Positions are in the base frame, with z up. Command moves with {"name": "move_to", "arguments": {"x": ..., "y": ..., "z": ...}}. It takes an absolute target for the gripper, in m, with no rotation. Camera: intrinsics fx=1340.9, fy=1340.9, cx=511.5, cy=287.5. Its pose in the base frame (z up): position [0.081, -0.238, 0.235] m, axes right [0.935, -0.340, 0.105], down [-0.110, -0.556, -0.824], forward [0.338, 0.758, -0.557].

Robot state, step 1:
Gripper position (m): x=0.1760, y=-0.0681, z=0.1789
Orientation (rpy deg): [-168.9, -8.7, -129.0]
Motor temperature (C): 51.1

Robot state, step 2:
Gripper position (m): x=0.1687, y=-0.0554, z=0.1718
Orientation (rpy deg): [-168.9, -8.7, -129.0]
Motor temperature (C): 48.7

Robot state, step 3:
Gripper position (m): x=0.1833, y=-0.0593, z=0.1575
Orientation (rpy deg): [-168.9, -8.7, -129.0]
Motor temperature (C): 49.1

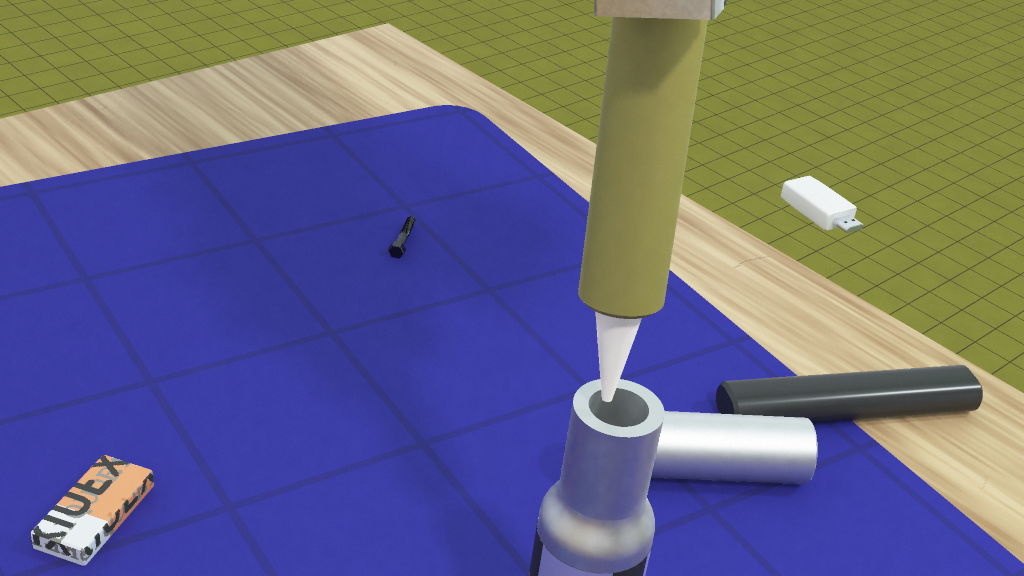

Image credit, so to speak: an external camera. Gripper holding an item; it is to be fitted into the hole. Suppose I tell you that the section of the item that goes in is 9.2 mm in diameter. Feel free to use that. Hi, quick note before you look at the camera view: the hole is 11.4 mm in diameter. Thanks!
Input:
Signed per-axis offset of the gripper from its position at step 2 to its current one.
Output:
x=0.0146, y=-0.0039, z=-0.0143

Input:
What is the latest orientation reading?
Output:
[-168.9, -8.7, -129.0]
